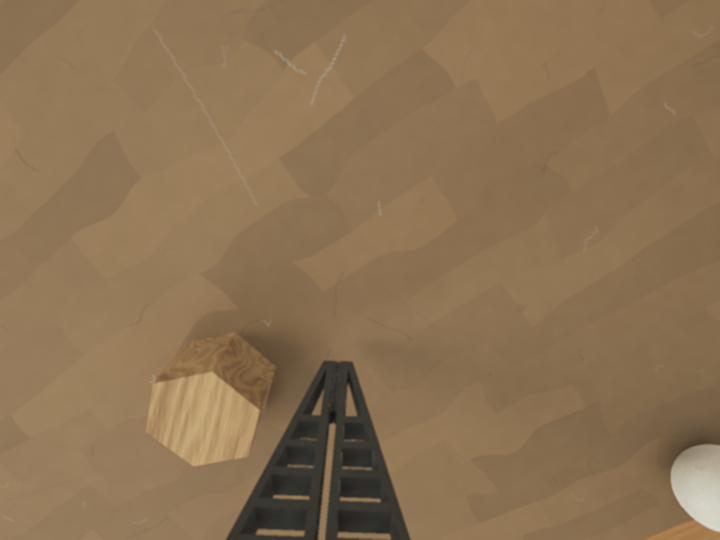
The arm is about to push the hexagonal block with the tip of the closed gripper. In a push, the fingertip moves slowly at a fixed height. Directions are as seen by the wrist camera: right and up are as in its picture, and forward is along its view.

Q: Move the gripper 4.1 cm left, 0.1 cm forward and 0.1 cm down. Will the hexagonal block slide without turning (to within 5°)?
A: No

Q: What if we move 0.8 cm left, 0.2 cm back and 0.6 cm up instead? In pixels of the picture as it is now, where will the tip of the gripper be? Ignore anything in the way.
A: [317, 352]

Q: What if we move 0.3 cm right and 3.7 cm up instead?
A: [347, 273]

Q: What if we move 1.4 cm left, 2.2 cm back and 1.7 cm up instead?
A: [294, 333]

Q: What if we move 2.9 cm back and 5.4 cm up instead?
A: [333, 221]
